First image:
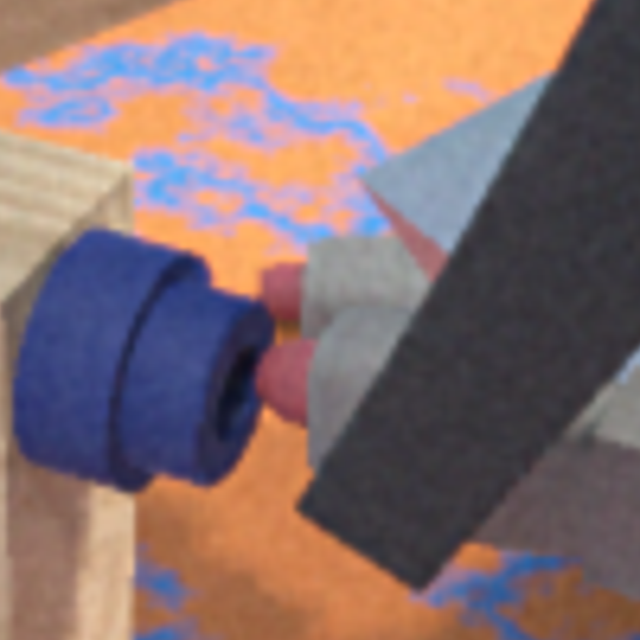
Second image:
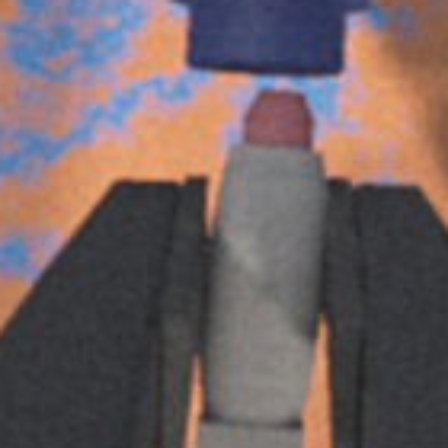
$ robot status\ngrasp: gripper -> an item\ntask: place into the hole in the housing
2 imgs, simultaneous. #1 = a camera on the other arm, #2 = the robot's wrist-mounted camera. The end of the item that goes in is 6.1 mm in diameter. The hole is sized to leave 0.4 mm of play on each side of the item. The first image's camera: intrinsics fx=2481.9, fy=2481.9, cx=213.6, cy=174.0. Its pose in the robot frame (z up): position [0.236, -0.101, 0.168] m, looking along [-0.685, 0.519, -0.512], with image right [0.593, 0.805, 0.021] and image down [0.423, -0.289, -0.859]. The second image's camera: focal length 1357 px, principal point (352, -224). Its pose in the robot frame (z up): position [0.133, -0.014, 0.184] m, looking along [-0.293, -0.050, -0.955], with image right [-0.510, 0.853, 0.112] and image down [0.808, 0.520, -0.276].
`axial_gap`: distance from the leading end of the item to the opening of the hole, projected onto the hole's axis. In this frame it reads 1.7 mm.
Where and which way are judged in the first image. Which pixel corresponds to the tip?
(269, 372)
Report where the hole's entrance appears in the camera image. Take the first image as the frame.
(238, 395)
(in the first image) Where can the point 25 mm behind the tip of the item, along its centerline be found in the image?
(605, 471)
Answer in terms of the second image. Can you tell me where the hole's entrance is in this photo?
(264, 71)
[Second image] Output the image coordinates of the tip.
(282, 91)
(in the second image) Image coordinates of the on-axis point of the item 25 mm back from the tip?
(251, 412)
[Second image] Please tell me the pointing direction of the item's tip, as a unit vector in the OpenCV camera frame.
[0.08, -0.95, 0.31]
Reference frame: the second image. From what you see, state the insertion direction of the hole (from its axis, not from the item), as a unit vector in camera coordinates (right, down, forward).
[0.04, -0.96, 0.28]
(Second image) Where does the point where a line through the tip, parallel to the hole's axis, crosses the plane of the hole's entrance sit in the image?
(283, 71)
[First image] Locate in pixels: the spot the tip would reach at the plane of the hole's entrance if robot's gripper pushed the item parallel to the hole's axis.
(247, 365)
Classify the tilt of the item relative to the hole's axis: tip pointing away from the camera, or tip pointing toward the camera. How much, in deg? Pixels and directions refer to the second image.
away, 1°
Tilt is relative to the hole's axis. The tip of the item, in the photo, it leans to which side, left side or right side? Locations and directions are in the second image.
right
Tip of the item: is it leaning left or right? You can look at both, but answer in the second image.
Right.
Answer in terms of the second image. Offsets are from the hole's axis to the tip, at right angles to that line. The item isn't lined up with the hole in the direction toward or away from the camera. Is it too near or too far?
Too near
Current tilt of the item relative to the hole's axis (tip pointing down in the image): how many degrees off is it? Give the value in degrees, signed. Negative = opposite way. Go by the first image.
0
